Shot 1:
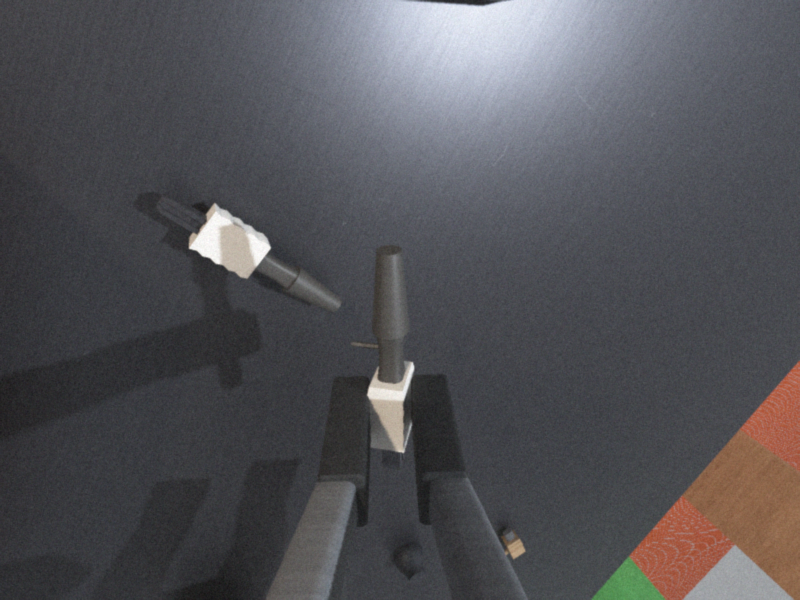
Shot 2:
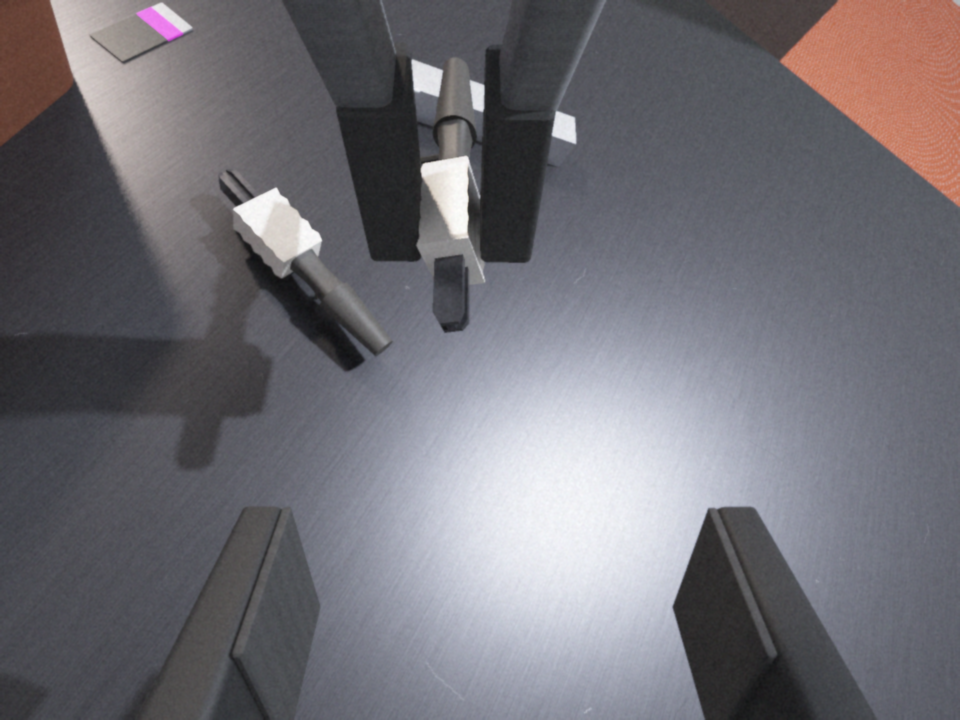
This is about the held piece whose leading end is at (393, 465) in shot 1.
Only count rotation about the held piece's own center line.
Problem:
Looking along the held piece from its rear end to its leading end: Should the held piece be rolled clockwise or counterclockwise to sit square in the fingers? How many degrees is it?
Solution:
Counterclockwise, 14°
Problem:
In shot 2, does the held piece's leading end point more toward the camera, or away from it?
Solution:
Toward
